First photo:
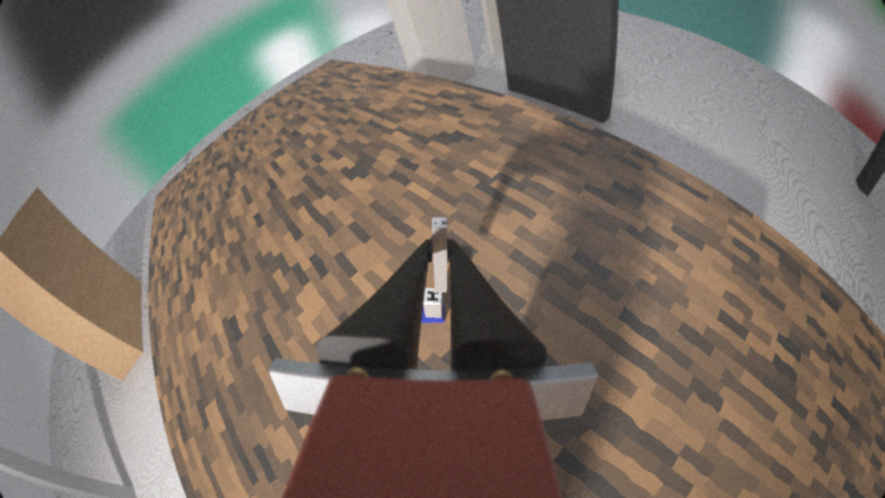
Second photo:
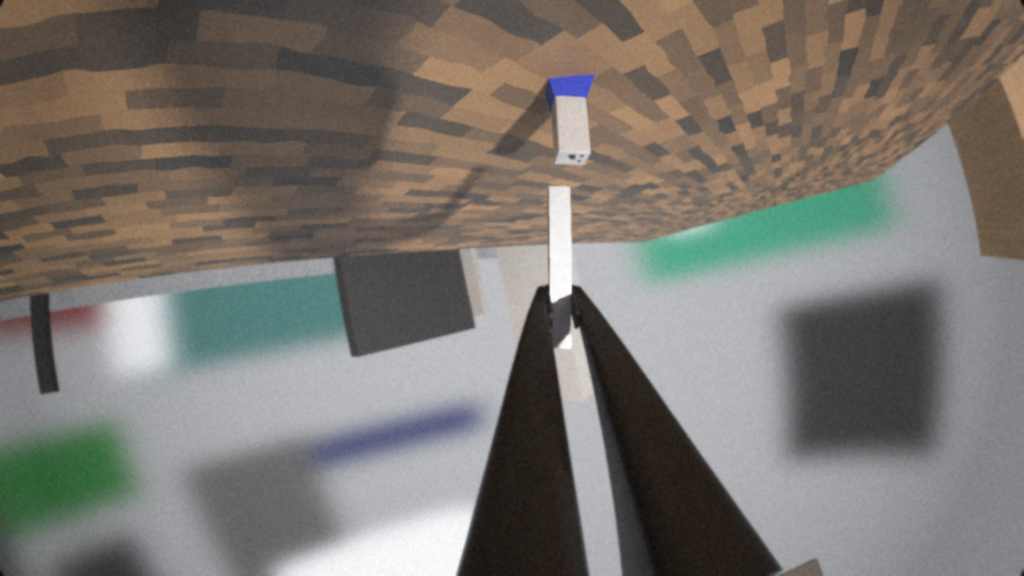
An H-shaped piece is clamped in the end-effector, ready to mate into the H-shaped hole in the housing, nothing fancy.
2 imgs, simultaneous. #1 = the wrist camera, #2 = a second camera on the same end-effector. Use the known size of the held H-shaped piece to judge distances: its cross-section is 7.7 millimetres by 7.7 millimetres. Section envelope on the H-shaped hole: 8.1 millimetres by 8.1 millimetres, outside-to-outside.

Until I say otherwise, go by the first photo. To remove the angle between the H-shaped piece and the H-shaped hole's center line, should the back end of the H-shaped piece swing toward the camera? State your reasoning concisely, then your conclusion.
If it were straight, the H-shaped piece would be seen about 28° from end-on
It's seen about 34° from end-on
Its back end leans 34 - 28 = 6° away from the camera, so its tip points toward the camera
So: Yes

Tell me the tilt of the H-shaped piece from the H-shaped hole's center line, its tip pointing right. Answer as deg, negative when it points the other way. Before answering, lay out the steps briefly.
Tip at (440, 287)
50 mm back along its center line: (439, 236)
If it were straight, that would be at (439, 244)
The difference has a component of 0.8 px right
At about 1.83 px/mm, that's 0.8 / 1.83 = 0.4 mm
Its back end leans asin(0.4 / 50) = 0° that way
So: 0

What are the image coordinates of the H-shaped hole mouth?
(432, 295)

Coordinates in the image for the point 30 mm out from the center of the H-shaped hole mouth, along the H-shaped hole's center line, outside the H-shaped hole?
(431, 274)

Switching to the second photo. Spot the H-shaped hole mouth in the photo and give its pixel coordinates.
(571, 158)

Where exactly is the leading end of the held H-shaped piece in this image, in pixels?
(558, 188)

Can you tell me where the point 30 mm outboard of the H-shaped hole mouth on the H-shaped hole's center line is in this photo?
(575, 232)

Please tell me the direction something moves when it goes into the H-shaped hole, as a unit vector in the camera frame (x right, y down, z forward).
[-0.01, -1.00, 0.05]

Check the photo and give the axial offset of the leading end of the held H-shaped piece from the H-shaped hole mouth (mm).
12.8 mm

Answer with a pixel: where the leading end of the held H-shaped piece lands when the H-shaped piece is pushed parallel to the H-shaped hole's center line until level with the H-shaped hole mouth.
(556, 158)

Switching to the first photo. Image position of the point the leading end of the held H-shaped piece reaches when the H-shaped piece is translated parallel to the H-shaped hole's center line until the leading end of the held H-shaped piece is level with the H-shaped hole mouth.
(441, 295)
